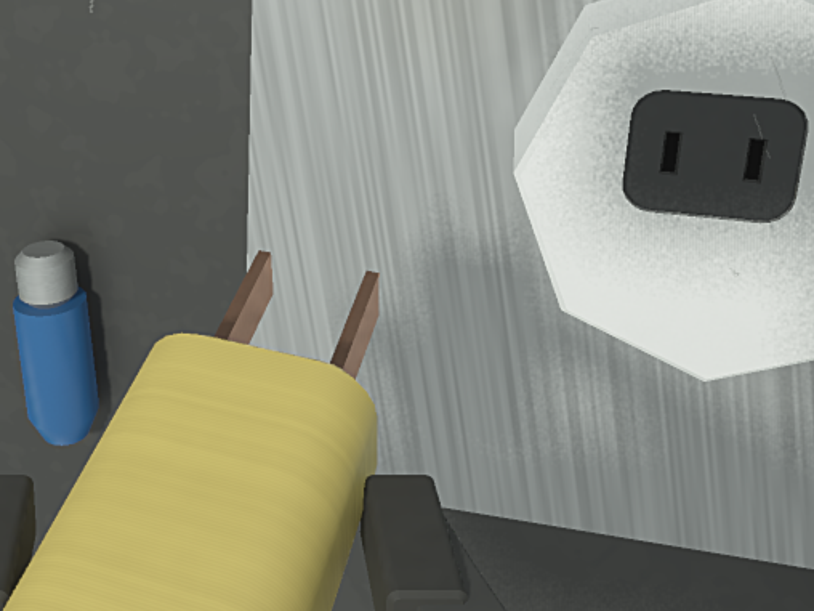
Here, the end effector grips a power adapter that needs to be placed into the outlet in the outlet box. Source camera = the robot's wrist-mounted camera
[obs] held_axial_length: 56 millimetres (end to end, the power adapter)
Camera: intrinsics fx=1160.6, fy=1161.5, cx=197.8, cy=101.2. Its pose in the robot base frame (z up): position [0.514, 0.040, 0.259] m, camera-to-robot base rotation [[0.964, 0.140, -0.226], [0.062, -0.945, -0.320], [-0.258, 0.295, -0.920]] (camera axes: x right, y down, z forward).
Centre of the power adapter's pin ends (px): (319, 280)
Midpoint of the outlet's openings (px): (712, 157)
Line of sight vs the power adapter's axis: 44.5°
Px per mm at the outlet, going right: 6.7
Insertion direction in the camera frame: [0.26, -0.29, 0.92]
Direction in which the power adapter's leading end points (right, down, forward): [0.36, -0.53, 0.77]
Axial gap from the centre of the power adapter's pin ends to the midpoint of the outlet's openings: 71.7 mm
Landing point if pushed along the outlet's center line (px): (387, 98)
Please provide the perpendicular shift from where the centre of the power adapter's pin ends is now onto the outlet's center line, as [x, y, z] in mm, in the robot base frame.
[53.1, -2.3, 0.0]
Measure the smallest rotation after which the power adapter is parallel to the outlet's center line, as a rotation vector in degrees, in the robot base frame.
[-16, 6, 0]
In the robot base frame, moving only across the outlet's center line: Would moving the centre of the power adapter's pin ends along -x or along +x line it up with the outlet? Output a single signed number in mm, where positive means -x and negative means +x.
-53.1
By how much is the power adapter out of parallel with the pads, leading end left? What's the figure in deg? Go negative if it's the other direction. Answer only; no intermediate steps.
-21.3
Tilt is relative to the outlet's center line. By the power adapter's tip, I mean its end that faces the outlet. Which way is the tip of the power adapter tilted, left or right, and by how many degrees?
Right, 8.9 degrees
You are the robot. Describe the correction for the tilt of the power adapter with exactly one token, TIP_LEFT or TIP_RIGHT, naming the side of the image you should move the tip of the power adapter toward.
TIP_LEFT
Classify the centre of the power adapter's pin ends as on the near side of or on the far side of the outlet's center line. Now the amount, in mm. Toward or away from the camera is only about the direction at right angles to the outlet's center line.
12.8 mm to the near side
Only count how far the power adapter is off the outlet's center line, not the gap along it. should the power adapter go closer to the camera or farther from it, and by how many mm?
farther from the camera, 12.8 mm
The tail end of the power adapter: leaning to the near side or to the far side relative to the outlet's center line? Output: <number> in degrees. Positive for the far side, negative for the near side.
14.5
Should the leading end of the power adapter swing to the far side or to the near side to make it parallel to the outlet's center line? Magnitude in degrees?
14.5° to the far side
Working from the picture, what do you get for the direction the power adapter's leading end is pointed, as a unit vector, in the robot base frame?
[0.10, 0.27, -0.96]
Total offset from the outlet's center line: 53.1 mm
